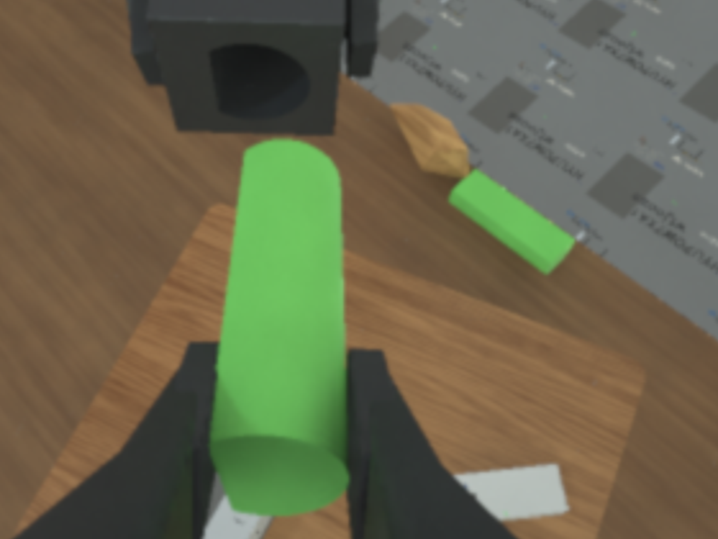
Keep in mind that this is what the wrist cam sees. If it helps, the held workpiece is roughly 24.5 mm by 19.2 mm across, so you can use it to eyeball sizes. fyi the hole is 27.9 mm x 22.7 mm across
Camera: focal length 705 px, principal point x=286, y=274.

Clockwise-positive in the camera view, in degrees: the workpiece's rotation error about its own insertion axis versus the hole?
-7°
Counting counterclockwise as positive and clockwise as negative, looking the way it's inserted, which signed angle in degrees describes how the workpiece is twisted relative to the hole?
7°
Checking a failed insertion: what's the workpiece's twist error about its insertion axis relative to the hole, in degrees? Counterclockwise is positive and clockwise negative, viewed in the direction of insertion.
7°
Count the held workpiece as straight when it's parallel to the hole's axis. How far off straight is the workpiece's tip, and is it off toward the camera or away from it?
21°, away from the camera
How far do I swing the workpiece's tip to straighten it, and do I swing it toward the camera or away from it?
21°, toward the camera
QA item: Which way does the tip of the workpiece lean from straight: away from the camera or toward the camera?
The tip leans 21° away from the camera.
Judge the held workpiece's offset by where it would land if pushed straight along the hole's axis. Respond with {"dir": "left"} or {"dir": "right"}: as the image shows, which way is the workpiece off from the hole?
{"dir": "right"}
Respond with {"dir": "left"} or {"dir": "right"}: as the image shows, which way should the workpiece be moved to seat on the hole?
{"dir": "left"}
